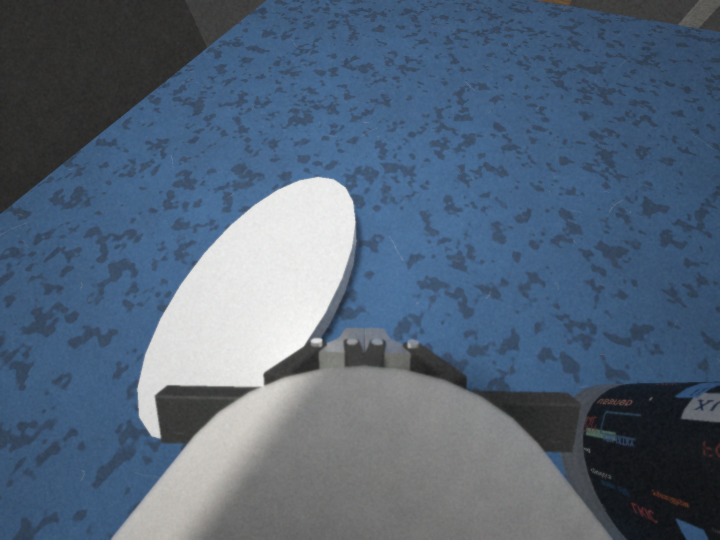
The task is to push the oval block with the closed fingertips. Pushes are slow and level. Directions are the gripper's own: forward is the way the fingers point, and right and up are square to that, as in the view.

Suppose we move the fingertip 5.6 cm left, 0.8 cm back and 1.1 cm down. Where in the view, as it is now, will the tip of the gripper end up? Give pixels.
(249, 366)

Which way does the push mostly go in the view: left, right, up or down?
left

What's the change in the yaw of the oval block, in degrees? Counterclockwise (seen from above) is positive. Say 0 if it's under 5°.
-24
